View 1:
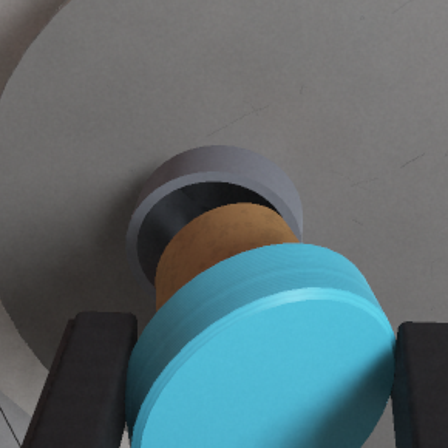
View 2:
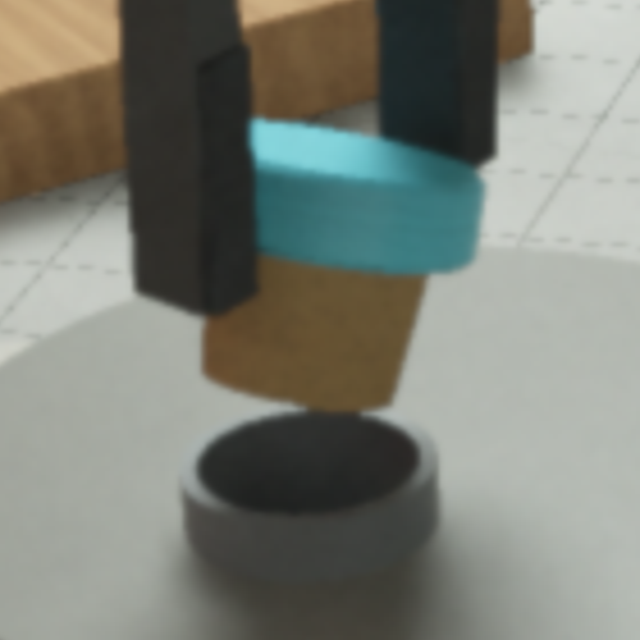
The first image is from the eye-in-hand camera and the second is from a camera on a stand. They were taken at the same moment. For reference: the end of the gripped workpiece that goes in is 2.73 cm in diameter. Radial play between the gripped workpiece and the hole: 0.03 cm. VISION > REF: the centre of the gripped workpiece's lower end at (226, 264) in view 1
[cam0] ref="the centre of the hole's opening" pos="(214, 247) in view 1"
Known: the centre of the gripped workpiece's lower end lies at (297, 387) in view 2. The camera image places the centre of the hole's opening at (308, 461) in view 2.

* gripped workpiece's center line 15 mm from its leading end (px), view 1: (249, 332)
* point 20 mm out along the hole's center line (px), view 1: (197, 338)
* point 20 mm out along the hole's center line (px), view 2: (296, 312)
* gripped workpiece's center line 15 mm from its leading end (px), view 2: (316, 266)
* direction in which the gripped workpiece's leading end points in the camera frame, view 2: [-0.17, 0.93, 0.32]
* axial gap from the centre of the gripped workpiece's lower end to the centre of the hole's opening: 8 mm
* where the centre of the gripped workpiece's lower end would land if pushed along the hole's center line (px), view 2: (302, 444)
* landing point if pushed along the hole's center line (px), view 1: (231, 232)

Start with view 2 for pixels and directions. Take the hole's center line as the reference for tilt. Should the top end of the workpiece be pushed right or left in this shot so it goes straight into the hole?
Left.

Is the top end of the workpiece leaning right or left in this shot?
Right.

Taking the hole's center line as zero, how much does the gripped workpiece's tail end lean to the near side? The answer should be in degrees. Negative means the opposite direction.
-15

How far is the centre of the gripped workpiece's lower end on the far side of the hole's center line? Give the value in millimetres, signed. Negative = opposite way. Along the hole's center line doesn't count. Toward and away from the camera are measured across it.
5

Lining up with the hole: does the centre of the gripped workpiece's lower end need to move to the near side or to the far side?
near side

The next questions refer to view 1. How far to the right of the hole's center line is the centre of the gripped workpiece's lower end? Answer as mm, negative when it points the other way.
3

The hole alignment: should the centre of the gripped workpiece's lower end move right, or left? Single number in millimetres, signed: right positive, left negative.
-3
